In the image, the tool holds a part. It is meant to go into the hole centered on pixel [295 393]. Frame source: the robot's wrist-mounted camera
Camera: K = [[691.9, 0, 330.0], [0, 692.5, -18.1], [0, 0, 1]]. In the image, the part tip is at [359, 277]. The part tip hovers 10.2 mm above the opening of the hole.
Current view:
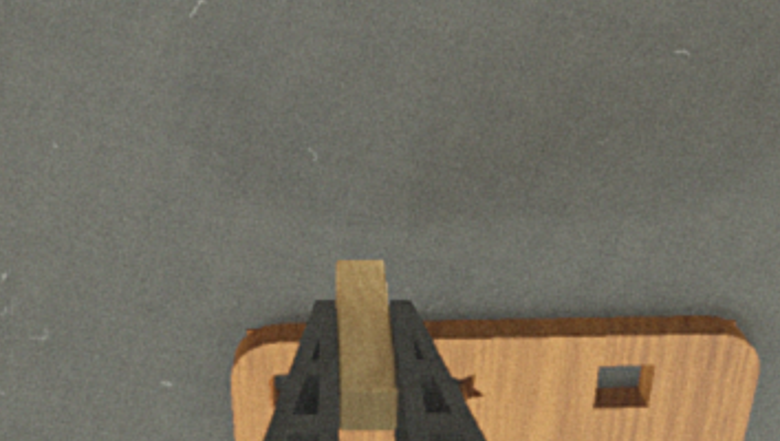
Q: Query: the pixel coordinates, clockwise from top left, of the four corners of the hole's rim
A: [271, 376], [318, 375], [319, 410], [273, 411]
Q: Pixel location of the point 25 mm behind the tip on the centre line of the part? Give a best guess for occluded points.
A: [366, 394]
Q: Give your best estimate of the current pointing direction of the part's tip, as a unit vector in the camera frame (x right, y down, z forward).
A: [-0.01, -0.34, 0.94]
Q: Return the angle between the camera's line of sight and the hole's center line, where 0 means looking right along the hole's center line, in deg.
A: 49 degrees
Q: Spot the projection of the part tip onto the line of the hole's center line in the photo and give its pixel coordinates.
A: [293, 436]
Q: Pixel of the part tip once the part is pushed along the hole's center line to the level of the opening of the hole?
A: [357, 241]
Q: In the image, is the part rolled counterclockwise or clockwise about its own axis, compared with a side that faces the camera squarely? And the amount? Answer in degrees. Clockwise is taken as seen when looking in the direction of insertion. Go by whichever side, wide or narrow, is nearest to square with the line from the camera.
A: clockwise, 4 degrees
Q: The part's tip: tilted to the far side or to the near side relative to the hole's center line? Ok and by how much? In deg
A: near side, 2 degrees
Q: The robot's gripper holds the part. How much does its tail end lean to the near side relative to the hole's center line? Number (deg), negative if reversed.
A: -2
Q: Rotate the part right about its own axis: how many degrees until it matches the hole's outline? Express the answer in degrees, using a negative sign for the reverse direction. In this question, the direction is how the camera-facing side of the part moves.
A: -1
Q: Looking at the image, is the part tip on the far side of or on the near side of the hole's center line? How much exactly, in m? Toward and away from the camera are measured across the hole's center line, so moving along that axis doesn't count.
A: near side, 0.0411 m
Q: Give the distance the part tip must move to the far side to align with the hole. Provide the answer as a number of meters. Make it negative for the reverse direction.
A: +0.0411
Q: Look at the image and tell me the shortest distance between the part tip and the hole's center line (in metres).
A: 0.0432 m
